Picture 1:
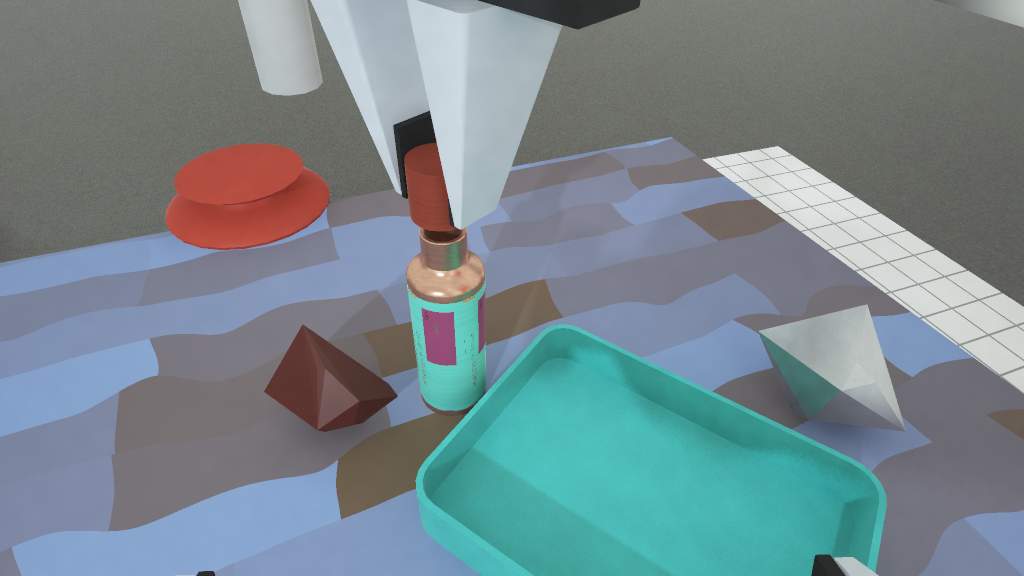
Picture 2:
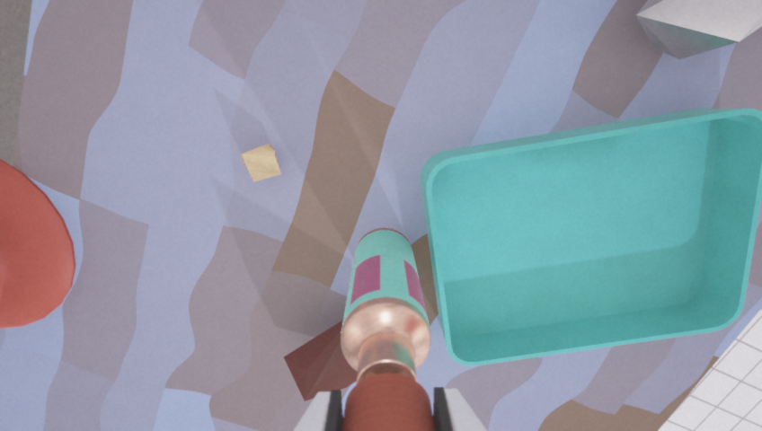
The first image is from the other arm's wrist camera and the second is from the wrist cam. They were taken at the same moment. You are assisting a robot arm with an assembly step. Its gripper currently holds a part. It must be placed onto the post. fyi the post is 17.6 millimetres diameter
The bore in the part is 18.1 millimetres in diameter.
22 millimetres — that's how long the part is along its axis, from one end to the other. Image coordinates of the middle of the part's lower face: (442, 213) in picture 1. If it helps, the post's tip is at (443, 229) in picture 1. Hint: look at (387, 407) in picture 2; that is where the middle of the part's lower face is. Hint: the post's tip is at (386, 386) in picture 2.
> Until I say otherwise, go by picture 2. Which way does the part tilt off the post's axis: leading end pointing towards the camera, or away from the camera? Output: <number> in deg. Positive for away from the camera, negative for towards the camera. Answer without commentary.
0
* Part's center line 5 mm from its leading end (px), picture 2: (388, 423)
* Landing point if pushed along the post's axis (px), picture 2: (387, 386)
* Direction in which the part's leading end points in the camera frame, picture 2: [-0.01, -0.30, 0.95]

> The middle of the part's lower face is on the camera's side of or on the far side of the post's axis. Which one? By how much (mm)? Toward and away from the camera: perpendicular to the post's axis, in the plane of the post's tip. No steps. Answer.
0 mm
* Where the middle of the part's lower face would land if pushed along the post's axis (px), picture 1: (443, 230)
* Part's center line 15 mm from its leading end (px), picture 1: (439, 176)

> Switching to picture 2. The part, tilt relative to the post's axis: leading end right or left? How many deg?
0°

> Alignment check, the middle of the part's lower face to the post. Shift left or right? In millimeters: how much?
0 mm
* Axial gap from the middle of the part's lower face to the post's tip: 7 mm
